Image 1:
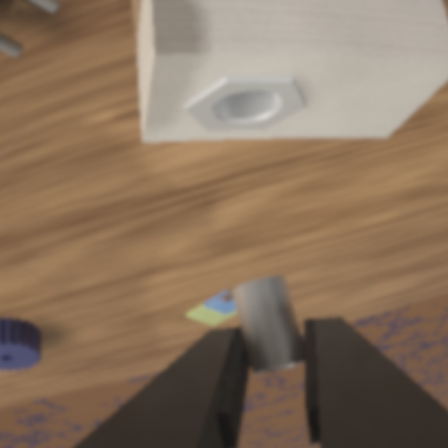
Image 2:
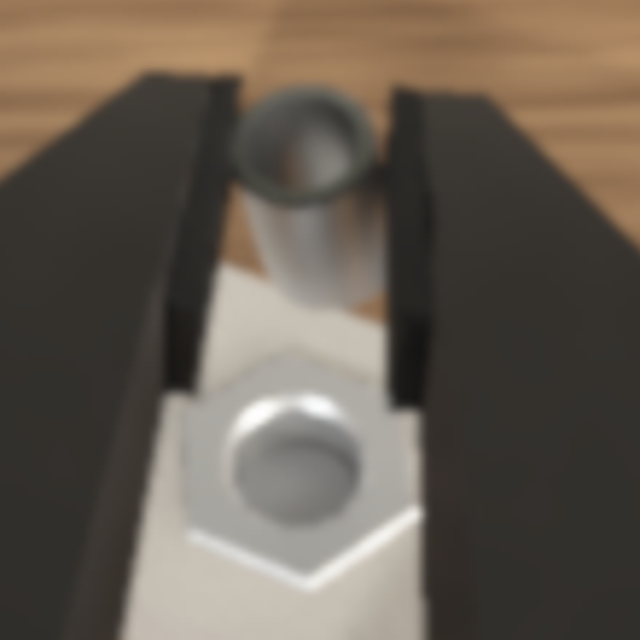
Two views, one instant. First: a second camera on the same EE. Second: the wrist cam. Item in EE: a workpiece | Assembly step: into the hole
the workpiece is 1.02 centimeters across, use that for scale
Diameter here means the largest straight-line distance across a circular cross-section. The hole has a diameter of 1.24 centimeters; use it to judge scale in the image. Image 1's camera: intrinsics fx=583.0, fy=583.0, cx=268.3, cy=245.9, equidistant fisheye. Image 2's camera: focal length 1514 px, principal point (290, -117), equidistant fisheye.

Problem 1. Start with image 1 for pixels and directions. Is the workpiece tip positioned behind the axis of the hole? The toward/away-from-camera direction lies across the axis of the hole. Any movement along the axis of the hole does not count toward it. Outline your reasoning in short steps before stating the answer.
Image 1: tip at (258, 284), hole at (247, 107)
Image 2: tip at (331, 252), hole at (296, 463)
Let g be the gap along the axis, d the offset away from image 1's camera, and s the offset to the right in image 1
s ≈ -2.2 mm
In image 1 it looks 32.0 mm out along the axis: 0.9 g + 0.44 d = 32.0
In image 2 it looks 16.1 mm out along the axis: 0.37 g + 0.91 d + 0.16 s = 16.1
Solving: g = 33.3 mm, d = 4.5 mm
Final answer: yes
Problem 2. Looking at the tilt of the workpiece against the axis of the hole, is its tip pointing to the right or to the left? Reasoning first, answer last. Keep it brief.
Tip at (258, 284)
10 mm back along its center line: (272, 337)
If it were straight, that would be at (265, 338)
The difference has a component of 7.2 px to the right
At about 5.54 px/mm, that's 7.2 / 5.54 = 1.3 mm
Its back end leans asin(1.3 / 10) = 7° that way, so its tip points to the left
Final answer: left
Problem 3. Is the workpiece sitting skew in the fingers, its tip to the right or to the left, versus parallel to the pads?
left
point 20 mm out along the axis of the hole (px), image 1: (260, 206)
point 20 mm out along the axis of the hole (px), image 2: (295, 374)
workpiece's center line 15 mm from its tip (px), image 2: (304, 148)
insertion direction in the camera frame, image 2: [0.01, 0.69, 0.72]
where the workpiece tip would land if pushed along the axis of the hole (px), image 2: (327, 426)
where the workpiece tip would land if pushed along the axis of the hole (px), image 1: (237, 118)
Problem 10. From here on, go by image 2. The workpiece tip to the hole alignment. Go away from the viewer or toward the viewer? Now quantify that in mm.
toward, 3.9 mm
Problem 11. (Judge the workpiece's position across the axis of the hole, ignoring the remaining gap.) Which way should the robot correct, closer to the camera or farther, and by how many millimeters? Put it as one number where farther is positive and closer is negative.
-3.9 mm
